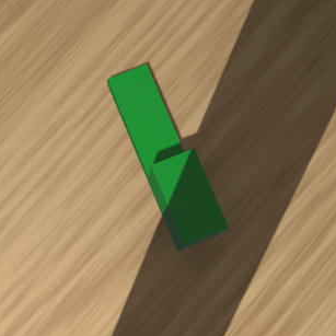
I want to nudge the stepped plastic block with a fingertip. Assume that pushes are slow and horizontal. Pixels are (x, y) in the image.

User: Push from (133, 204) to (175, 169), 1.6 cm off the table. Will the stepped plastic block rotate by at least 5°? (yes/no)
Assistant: yes
